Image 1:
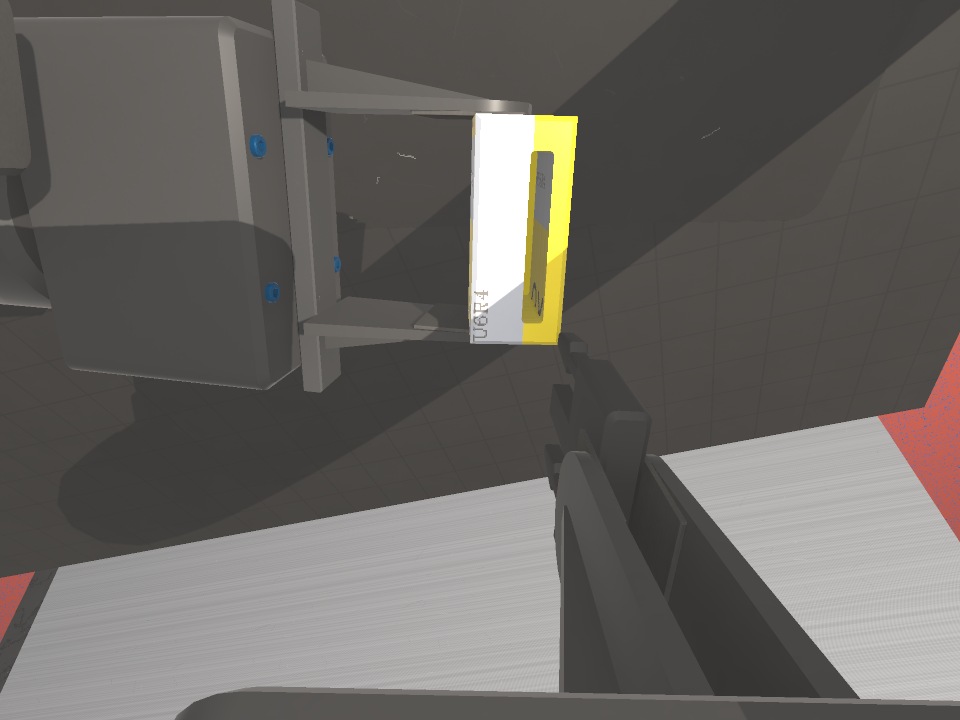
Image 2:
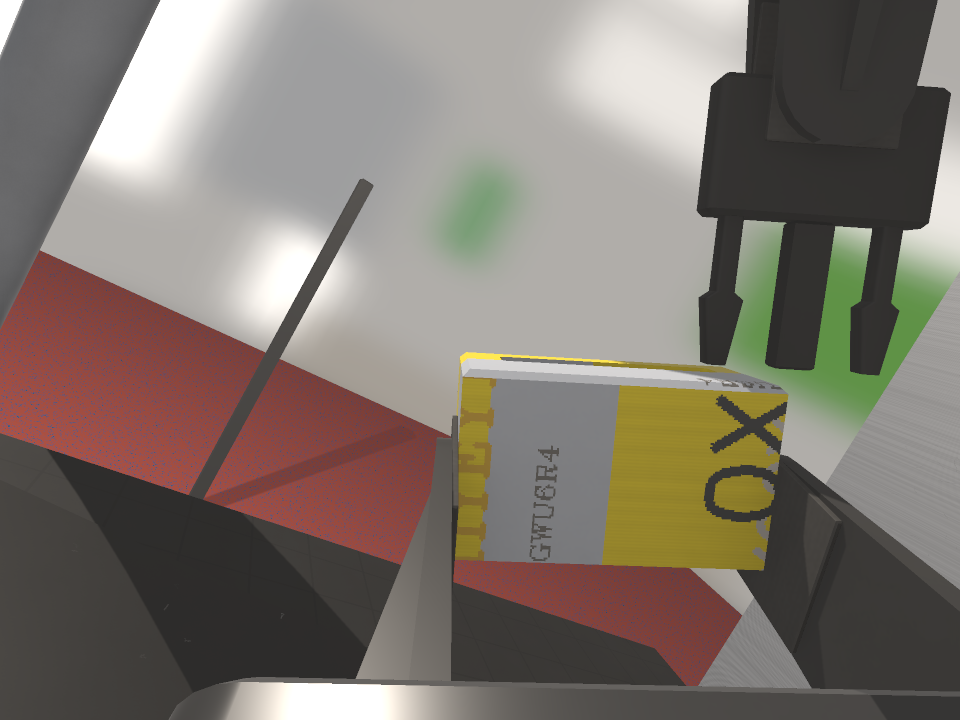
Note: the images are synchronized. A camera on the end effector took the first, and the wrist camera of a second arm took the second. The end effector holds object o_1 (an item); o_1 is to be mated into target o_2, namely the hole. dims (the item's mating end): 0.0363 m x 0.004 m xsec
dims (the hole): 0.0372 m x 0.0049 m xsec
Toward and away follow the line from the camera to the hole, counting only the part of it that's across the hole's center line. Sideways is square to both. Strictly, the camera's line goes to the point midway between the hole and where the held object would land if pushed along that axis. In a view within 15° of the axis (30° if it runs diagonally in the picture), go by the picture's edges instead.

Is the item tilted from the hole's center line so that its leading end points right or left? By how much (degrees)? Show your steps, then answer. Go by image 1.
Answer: Leading end at [559, 397]
20 mm back along its center line: [574, 436]
If it were straight, that would be at [574, 436]
The difference has a component of 0.2 px left
At about 4.83 px/mm, that's 0.2 / 4.83 = 0.0 mm
Its back end leans asin(0.0 / 20) = 0° that way
So: 0°
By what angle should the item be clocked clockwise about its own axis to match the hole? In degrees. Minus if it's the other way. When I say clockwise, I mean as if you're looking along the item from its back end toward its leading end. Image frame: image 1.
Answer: -3
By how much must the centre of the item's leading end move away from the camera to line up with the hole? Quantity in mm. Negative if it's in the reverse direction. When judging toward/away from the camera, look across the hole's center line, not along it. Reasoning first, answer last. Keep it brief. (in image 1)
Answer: Image 1: leading end at [559, 397], hole at [537, 241]
Image 2: leading end at [788, 368], hole at [607, 364]
Let g be the gap along the axis, d the offset away from image 1's camera, and s the offset to the right in image 1
s ≈ -11.5 mm
In image 1 it looks 31.7 mm out along the axis: 0.2 g + 0.96 d + 0.22 s = 31.7
In image 2 it looks 2.5 mm out along the axis: 0.99 g + 0.09 d + 0.09 s = 2.5
Solving: g = 0.3 mm, d = 35.6 mm
So: -35.6
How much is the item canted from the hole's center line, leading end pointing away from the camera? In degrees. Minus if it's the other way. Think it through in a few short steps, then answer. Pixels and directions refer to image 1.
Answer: Leading end at [559, 397]
20 mm back along its center line: [574, 436]
If it were straight, that would be at [574, 436]
The difference has a component of 0.0 px away from the camera
At about 4.26 px/mm, that's 0.0 / 4.26 = 0.0 mm
Its back end leans asin(0.0 / 20) = 0° that way
So: 0
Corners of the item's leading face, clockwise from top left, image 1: [559, 332], [576, 333], [559, 457], [543, 456]
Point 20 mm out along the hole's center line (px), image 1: [551, 258]
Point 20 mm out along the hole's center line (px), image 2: [619, 246]
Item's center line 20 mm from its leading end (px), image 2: [803, 261]
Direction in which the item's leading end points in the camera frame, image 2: [-0.07, 0.99, 0.14]
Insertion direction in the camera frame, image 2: [-0.06, 0.99, 0.14]
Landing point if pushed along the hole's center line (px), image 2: [788, 369]
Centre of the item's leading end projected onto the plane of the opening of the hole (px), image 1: [559, 397]
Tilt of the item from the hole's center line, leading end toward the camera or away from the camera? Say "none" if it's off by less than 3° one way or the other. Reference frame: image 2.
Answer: none
